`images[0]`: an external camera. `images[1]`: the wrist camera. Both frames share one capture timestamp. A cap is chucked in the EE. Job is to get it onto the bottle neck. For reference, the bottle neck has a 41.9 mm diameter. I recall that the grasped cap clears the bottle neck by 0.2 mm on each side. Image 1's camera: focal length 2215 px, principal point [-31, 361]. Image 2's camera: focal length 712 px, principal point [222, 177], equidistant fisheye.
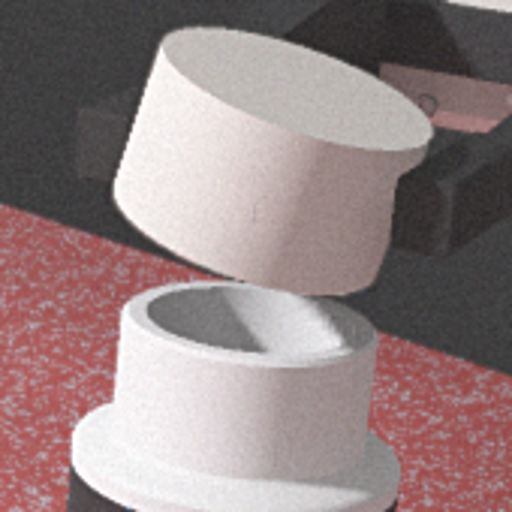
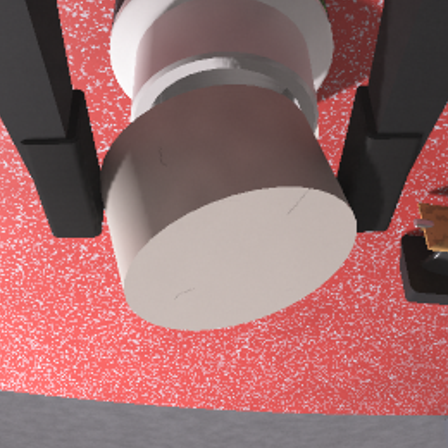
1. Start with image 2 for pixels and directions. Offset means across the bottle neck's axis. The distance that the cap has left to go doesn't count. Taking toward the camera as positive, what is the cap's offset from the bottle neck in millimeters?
2.9 mm

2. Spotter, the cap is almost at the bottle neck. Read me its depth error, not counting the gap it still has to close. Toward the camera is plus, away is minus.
+2.9 mm

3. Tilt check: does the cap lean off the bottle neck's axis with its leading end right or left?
Left

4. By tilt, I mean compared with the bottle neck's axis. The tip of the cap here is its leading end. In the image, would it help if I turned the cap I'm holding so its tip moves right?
Yes
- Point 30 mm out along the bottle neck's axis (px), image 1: [269, 140]
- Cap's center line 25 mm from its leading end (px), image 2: [242, 265]
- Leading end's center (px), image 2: [207, 166]
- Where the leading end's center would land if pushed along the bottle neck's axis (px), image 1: [236, 309]

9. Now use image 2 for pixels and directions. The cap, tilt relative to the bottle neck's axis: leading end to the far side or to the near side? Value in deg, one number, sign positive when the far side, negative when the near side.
0

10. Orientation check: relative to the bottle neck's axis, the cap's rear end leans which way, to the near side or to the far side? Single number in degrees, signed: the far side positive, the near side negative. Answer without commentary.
0
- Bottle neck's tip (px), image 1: [250, 318]
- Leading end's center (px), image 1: [244, 228]
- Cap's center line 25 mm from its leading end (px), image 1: [295, 89]
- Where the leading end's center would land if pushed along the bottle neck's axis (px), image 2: [206, 117]
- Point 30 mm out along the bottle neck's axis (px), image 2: [229, 238]
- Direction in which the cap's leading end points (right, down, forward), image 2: [-0.27, -0.74, 0.61]
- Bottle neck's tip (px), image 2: [224, 125]

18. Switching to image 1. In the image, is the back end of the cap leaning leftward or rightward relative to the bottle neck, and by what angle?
Rightward, 13°

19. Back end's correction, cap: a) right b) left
b

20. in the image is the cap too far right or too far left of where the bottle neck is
too far left

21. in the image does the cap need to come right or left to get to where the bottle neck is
right
